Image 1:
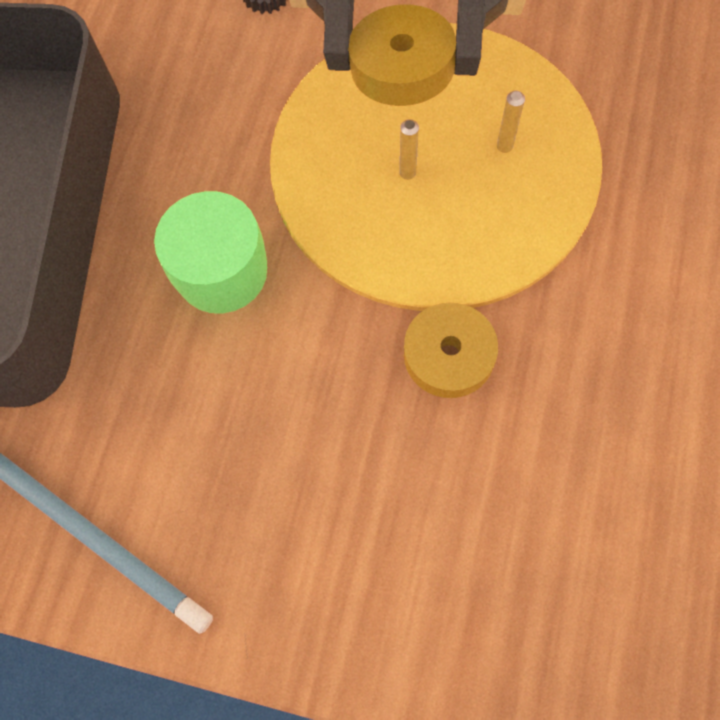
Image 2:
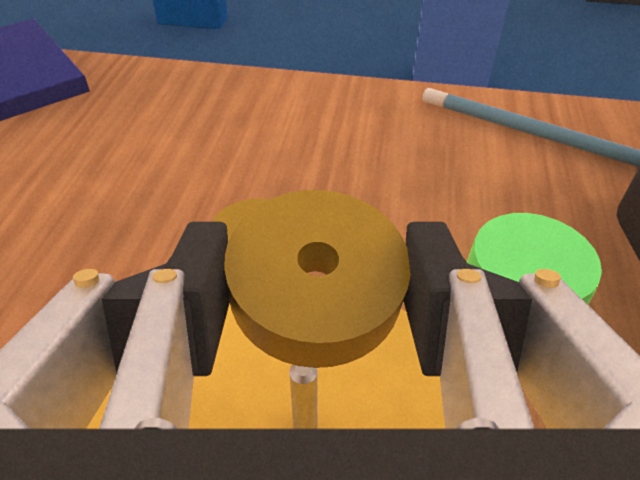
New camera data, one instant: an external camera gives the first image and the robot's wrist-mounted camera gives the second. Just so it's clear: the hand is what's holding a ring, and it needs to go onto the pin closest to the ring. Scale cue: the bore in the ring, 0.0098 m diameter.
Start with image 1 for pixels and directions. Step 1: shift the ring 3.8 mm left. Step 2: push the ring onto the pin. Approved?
No. That move goes the wrong way. Tilt the ring's upper end 3° right and 6° toward the camera, pivoting on its leading end. Shift the ring 3.8 mm right. Then guide it straight on.
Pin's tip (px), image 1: [409, 124]
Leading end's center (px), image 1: [402, 66]
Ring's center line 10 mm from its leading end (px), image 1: [402, 47]
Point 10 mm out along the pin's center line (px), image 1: [410, 111]
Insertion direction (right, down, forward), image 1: [0.03, 0.33, 0.94]
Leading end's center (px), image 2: [315, 287]
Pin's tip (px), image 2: [303, 368]
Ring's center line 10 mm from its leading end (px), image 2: [317, 265]
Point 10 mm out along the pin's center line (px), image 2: [302, 350]
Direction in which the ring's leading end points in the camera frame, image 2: [-0.05, 0.61, 0.79]
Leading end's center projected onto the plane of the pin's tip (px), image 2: [315, 369]
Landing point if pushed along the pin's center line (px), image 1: [401, 123]
